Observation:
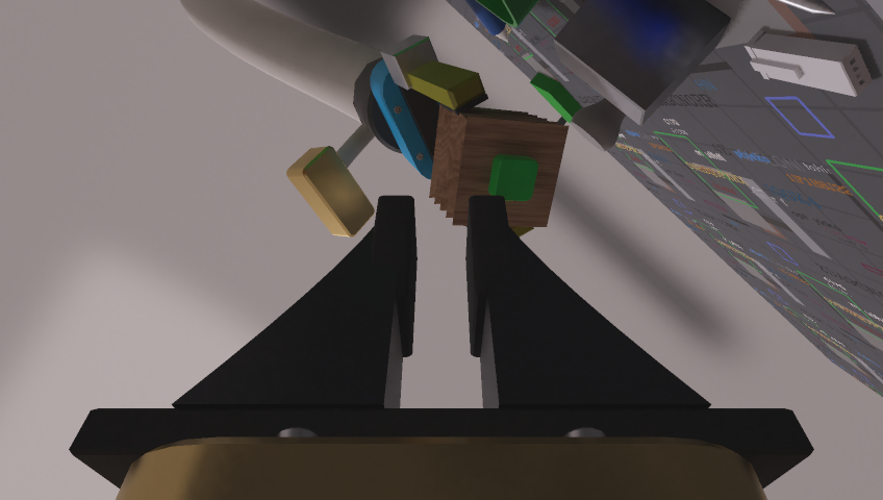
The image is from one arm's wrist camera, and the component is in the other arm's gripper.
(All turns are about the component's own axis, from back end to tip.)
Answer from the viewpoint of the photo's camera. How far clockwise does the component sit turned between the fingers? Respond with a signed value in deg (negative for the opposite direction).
32
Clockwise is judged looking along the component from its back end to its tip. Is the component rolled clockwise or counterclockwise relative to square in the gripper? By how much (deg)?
32° counterclockwise
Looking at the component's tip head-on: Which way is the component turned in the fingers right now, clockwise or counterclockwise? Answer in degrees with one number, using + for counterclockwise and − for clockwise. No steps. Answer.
-32
